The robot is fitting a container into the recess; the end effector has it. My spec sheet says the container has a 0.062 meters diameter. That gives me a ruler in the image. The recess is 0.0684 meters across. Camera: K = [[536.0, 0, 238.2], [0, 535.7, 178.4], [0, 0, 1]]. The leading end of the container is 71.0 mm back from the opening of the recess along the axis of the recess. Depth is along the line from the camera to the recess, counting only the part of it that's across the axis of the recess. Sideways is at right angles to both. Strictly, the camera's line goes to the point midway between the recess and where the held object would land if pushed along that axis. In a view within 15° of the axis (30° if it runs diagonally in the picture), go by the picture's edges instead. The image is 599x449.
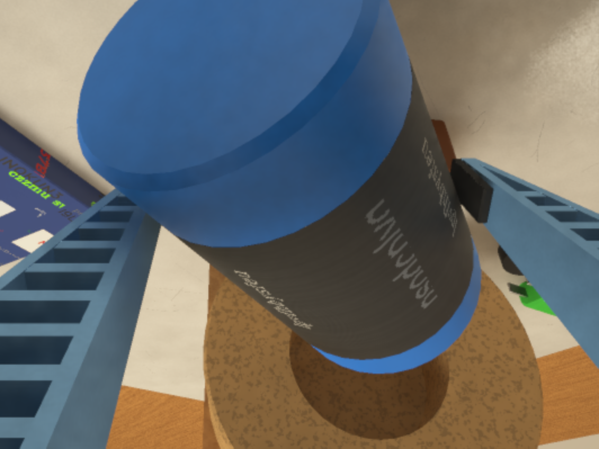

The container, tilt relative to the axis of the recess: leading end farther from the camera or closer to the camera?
farther
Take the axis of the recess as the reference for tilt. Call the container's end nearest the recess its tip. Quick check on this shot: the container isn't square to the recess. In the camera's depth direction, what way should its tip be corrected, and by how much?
Toward the camera, 17°
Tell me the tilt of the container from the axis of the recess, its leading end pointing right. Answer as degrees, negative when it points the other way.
+22
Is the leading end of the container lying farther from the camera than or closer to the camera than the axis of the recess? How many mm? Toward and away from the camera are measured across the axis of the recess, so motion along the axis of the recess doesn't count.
closer, 5.5 mm
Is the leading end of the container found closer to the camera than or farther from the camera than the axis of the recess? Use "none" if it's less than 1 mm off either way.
closer
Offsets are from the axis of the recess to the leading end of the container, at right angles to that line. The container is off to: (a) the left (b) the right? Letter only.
a
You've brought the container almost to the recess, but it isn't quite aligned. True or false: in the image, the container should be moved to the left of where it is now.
False
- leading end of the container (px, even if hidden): (379, 277)
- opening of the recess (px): (368, 353)
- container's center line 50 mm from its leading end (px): (325, 203)
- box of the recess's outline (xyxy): [289, 283, 448, 438]
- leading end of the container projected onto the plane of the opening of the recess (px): (345, 354)
